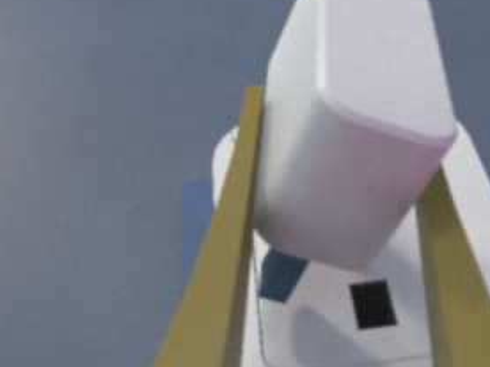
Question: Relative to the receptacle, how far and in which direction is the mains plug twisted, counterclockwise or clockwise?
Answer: It's twisted 8° clockwise.

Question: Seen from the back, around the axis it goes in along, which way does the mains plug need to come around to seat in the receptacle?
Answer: Counterclockwise

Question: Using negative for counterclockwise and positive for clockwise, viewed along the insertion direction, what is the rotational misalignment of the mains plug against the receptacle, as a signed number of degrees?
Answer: +8°

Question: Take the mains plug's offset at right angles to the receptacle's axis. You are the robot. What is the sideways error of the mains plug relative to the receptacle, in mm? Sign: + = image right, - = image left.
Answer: -13 mm

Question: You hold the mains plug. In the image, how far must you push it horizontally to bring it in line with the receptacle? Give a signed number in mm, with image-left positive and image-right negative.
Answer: -13 mm

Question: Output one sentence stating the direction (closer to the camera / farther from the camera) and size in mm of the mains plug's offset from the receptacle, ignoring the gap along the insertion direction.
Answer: The mains plug is 1 mm farther from the camera.

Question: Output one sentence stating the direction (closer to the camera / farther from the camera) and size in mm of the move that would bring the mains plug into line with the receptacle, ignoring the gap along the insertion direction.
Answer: Move it 1 mm closer to the camera.

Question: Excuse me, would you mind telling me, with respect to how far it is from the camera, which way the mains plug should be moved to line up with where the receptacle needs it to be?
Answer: Nearer the camera

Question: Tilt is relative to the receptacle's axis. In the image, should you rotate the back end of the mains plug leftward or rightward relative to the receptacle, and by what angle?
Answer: Leftward, 23°

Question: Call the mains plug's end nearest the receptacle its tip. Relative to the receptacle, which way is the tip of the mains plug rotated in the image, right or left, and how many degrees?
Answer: Left, 23 degrees

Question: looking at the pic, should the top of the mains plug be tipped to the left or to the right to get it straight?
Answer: left
